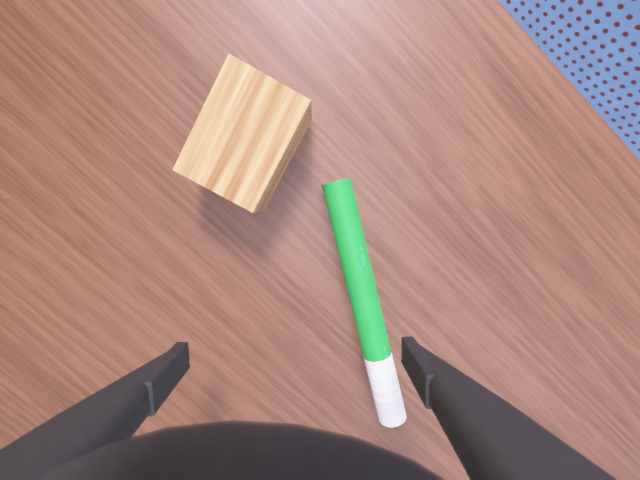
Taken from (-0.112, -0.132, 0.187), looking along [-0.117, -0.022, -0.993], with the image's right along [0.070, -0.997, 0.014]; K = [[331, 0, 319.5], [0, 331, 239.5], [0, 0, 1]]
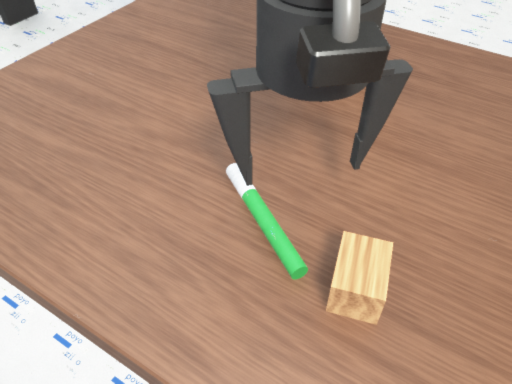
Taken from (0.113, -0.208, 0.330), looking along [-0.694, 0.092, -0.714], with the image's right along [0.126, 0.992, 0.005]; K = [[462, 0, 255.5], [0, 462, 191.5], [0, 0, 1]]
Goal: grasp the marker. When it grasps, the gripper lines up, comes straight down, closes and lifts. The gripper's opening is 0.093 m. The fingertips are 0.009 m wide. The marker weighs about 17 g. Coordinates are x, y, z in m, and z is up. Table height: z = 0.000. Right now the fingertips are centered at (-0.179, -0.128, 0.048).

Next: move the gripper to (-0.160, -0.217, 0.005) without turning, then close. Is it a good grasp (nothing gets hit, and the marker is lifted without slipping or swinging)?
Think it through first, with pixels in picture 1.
Open fingertips: (376, 298) and (538, 294)
Their height above the table: 0.005 m
Way in: a finger hits the marker at (370, 314).
Answer: No
